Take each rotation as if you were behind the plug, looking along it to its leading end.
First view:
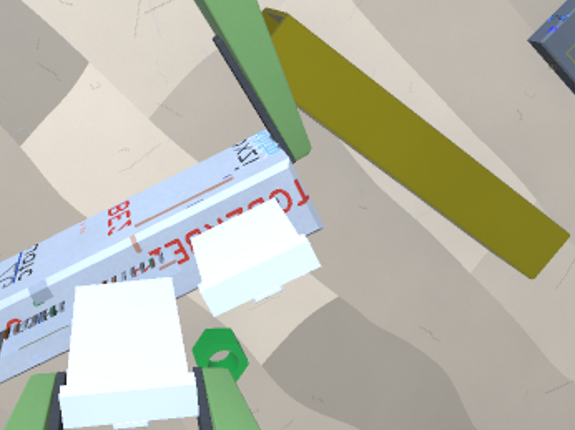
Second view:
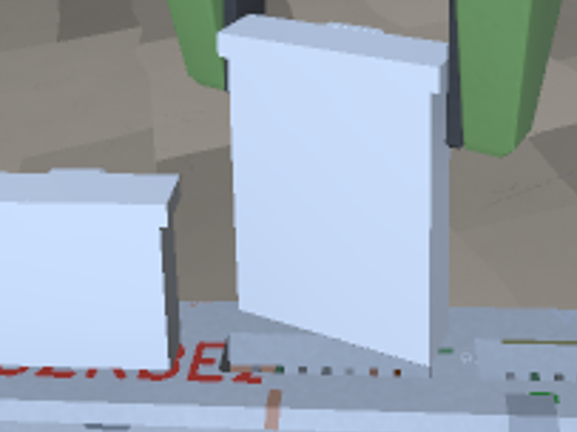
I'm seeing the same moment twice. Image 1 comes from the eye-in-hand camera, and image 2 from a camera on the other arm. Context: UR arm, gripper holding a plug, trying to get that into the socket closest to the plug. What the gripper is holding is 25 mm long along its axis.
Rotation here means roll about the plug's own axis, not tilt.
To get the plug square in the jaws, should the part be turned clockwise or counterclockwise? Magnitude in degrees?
clockwise, 3°
